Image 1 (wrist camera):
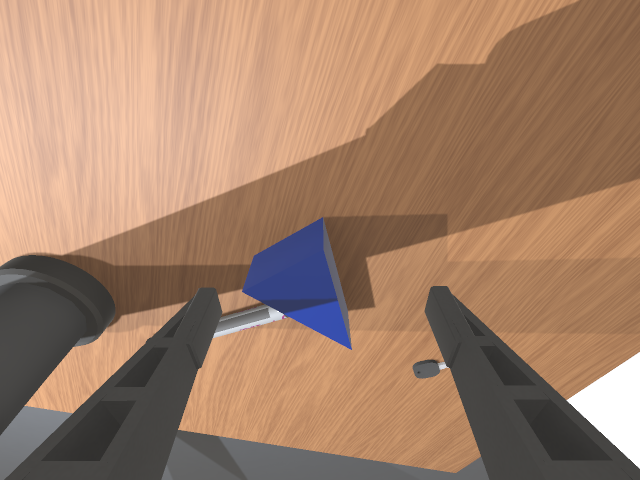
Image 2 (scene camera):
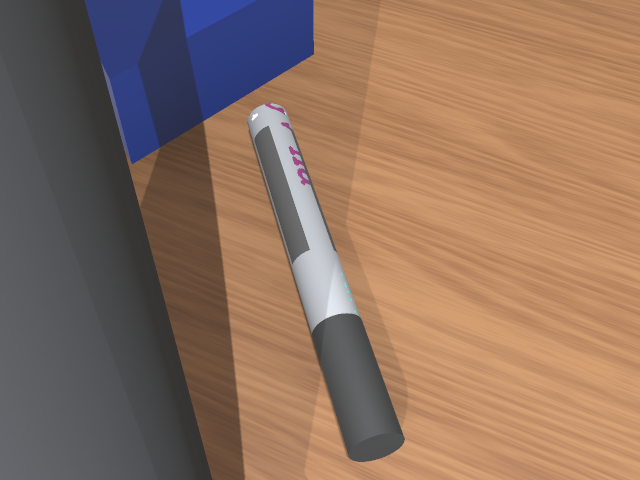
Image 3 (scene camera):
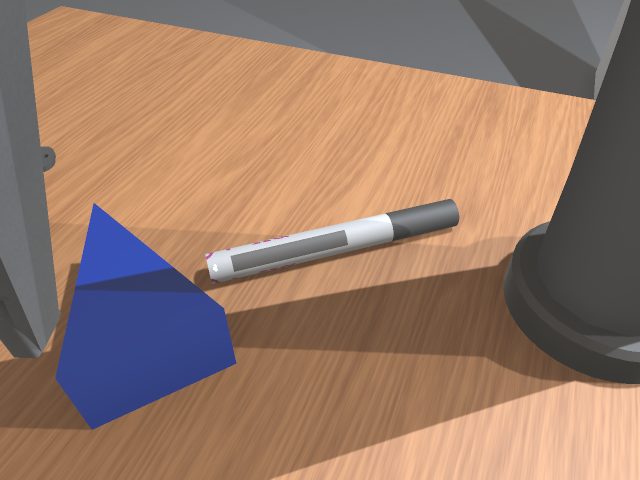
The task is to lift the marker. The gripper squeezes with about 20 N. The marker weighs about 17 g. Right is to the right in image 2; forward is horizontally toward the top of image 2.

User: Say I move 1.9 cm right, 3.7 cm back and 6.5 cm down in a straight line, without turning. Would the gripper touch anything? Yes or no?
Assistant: No
